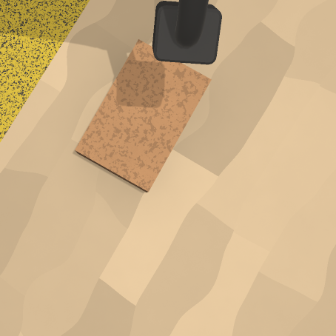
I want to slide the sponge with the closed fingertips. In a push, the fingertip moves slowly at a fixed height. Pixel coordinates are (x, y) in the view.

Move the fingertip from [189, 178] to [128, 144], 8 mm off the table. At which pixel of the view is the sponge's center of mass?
[142, 117]

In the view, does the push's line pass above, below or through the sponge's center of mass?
Below it

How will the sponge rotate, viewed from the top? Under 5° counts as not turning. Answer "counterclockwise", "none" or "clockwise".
clockwise
